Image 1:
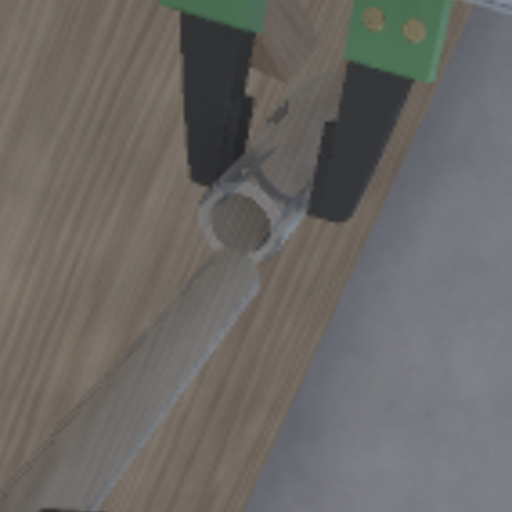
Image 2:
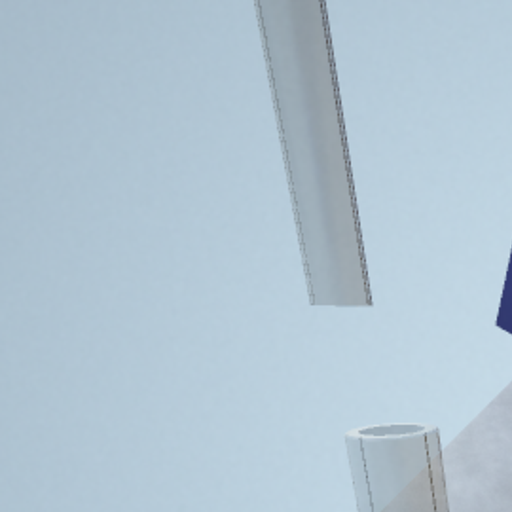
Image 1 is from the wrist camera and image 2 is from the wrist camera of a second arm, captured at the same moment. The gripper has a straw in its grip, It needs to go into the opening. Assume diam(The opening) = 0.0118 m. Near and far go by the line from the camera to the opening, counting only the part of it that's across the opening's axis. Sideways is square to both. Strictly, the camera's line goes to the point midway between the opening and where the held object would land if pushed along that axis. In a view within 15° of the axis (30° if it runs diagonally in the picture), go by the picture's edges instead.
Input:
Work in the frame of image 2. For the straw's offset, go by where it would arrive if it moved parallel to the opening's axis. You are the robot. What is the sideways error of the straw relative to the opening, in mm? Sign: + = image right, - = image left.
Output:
-5.0 mm

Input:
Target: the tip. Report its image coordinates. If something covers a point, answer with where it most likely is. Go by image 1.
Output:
[231, 275]

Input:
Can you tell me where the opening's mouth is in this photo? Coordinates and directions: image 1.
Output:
[240, 224]

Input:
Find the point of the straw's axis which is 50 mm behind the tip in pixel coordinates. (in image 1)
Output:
[119, 413]

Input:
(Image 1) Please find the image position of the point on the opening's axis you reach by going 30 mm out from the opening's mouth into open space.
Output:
[186, 285]

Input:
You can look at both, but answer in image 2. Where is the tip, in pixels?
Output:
[342, 305]

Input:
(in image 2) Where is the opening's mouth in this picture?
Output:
[392, 429]

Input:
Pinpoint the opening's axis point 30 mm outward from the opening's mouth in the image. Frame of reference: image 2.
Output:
[367, 266]

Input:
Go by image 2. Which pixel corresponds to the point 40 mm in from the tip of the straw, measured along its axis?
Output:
[298, 46]

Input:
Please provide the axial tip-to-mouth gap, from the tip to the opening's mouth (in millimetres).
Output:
23.1 mm

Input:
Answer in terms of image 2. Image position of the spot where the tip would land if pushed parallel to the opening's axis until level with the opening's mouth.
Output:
[363, 429]

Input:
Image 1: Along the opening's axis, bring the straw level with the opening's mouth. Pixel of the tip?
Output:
[269, 228]
